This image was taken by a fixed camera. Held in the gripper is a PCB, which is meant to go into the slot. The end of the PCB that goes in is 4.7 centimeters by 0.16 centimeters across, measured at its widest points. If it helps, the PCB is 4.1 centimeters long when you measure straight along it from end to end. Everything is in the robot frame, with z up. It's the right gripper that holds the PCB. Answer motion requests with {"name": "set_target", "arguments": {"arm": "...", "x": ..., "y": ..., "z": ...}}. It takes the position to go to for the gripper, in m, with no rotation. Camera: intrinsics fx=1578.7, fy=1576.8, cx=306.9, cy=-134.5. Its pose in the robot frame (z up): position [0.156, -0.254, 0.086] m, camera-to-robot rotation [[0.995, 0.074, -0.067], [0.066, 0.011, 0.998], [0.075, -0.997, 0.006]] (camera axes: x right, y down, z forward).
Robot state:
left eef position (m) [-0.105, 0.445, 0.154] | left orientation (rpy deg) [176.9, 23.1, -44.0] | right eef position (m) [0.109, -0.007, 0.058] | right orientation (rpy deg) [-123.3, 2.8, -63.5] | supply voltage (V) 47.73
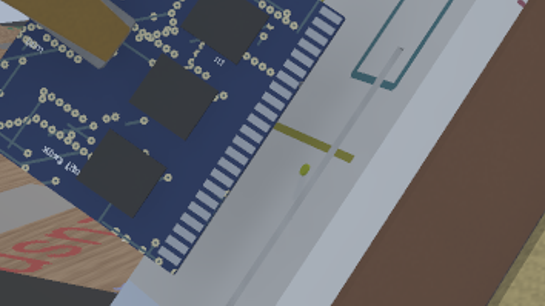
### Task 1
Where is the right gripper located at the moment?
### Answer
[0.109, -0.007, 0.058]
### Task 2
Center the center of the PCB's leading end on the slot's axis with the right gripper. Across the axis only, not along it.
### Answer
{"name": "set_target", "arguments": {"arm": "right", "x": 0.112, "y": -0.011, "z": 0.059}}
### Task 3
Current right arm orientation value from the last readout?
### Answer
[-123.3, 2.8, -63.5]
